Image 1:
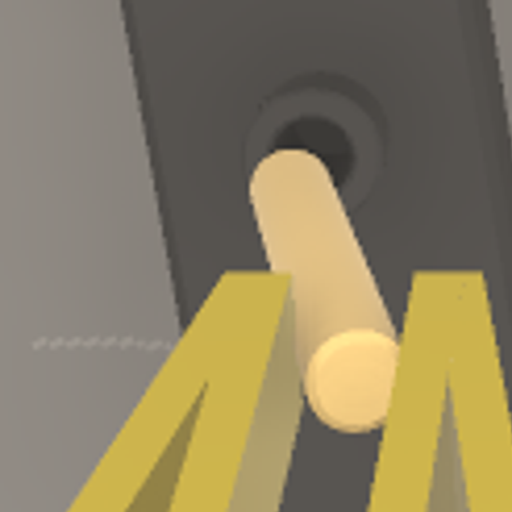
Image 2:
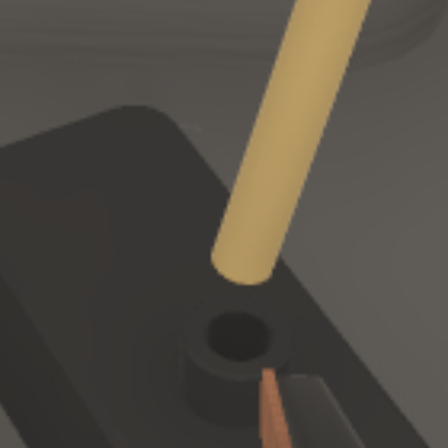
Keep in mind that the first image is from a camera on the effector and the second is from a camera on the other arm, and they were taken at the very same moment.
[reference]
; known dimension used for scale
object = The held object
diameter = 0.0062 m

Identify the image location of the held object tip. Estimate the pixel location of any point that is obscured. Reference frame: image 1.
[290, 186]

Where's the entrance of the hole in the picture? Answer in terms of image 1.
[311, 158]

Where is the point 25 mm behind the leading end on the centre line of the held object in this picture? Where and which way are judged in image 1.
[318, 267]

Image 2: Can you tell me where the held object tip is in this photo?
[240, 265]

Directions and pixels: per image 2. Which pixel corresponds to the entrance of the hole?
[238, 333]

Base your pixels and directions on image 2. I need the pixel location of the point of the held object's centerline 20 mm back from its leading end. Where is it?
[293, 113]

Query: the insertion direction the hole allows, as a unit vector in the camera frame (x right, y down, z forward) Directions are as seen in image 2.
[-0.01, 0.70, 0.71]

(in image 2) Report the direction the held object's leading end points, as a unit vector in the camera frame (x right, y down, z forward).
[-0.19, 0.72, 0.66]

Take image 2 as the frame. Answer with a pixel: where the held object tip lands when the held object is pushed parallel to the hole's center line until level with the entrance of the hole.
[233, 335]

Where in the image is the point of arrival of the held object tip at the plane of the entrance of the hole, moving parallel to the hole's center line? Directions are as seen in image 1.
[304, 159]

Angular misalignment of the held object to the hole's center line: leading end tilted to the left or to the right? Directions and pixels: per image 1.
left

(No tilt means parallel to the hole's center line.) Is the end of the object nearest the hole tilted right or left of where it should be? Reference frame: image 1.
left
